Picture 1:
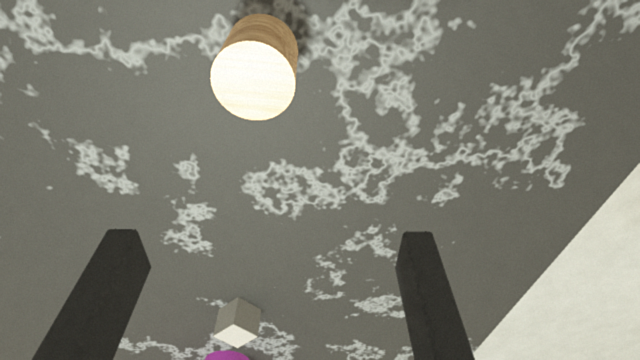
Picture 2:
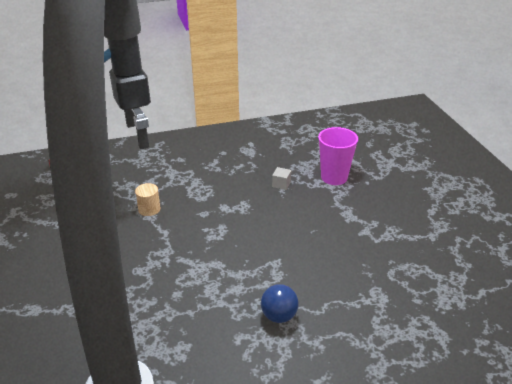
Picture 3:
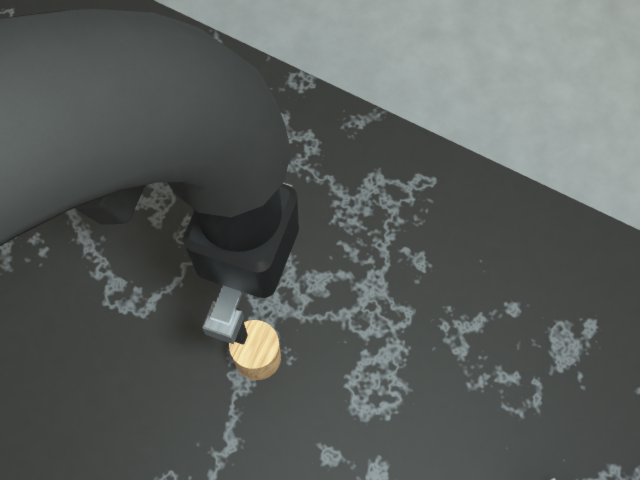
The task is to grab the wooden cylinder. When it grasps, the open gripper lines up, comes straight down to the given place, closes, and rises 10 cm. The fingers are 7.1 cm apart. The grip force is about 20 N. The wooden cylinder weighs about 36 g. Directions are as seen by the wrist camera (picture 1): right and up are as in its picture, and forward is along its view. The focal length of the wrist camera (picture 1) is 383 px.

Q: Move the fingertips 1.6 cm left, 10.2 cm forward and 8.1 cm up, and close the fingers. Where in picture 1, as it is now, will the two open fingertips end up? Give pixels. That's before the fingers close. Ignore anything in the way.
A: [202, 66] and [331, 68]

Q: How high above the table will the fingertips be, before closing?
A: 1.9 cm

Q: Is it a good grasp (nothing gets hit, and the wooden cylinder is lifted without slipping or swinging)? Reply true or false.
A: true

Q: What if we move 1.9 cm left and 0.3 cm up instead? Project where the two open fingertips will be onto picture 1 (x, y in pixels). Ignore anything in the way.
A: [80, 235] and [332, 237]

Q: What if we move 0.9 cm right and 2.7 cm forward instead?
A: [208, 232] and [408, 234]
